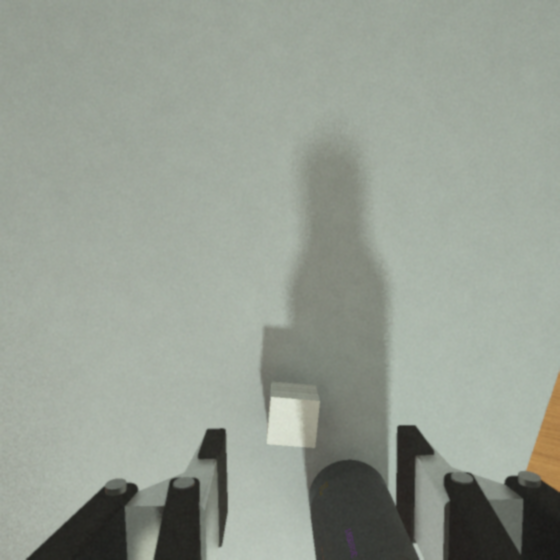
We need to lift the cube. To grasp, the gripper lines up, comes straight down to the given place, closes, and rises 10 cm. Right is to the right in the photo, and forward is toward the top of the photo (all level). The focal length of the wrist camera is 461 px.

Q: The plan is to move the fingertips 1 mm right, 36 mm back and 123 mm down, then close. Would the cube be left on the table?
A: No.

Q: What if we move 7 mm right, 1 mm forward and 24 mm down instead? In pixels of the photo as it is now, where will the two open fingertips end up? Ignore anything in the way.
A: (255, 431) and (399, 428)

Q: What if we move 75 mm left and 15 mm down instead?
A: (3, 448) and (156, 445)

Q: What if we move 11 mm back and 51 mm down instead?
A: (240, 432) and (362, 429)

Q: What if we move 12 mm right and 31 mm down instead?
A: (267, 426) and (405, 424)

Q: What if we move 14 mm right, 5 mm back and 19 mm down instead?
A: (273, 456) and (420, 453)

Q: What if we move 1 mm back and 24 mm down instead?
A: (234, 437) and (378, 434)

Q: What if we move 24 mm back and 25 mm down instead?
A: (235, 498) and (375, 495)
